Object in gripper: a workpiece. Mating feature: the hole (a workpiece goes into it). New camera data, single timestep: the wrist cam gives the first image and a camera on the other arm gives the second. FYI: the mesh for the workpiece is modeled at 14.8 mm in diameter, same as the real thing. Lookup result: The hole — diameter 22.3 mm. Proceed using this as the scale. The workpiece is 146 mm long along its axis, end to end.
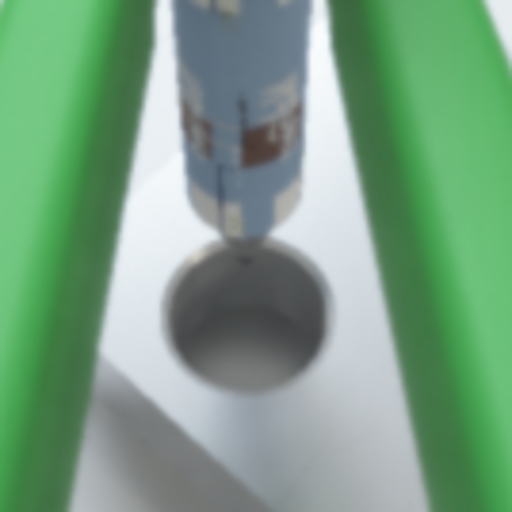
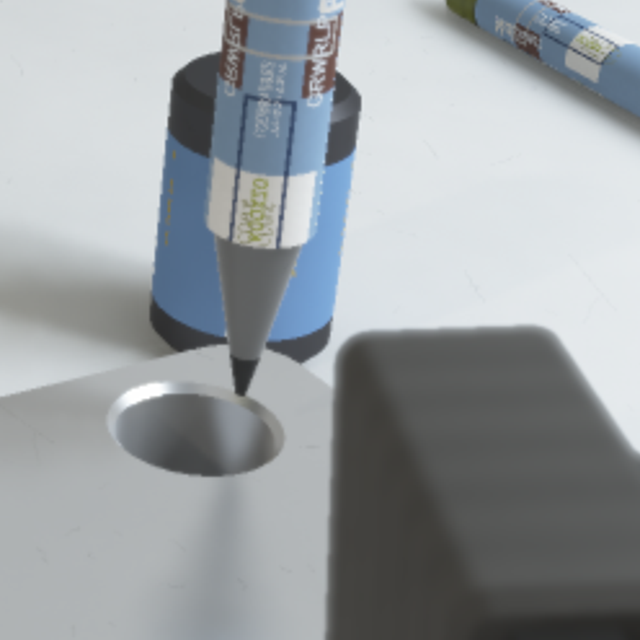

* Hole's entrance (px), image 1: (247, 314)
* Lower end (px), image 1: (245, 260)
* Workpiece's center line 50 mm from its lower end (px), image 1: (242, 95)
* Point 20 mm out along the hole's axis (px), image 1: (247, 260)
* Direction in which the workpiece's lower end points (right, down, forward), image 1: [0.00, 0.59, 0.81]
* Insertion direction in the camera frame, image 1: [0.00, 0.59, 0.81]
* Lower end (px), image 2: (240, 393)
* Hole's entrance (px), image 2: (195, 427)
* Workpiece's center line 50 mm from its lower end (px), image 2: (279, 50)
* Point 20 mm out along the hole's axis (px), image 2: (209, 298)
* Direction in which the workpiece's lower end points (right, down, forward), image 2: [-0.05, 0.93, 0.37]
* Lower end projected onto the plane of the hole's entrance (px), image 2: (235, 434)
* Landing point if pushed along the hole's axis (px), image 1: (245, 277)
